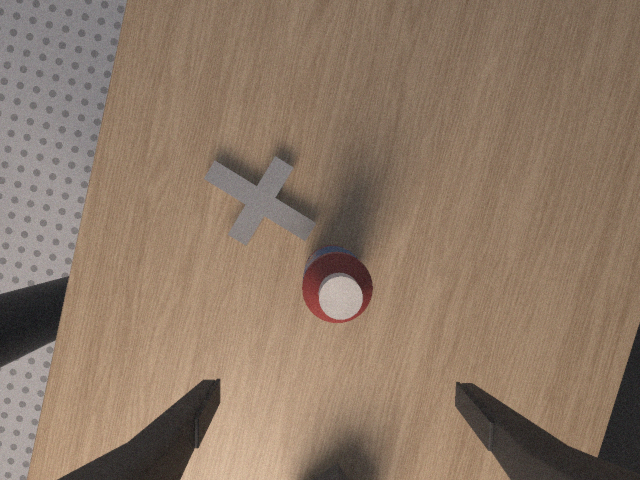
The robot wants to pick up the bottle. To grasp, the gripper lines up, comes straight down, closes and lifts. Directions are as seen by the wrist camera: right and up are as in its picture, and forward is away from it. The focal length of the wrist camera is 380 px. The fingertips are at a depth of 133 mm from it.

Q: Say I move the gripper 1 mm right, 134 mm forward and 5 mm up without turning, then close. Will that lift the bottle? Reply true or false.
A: false

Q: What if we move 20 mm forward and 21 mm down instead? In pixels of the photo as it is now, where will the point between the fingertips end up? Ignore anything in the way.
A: (336, 423)

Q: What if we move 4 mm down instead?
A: (338, 404)

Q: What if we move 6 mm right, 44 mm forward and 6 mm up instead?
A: (347, 342)

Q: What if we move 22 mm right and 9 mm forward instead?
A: (397, 382)

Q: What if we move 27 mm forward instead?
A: (335, 366)

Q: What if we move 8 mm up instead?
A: (338, 368)

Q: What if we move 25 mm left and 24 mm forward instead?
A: (274, 369)
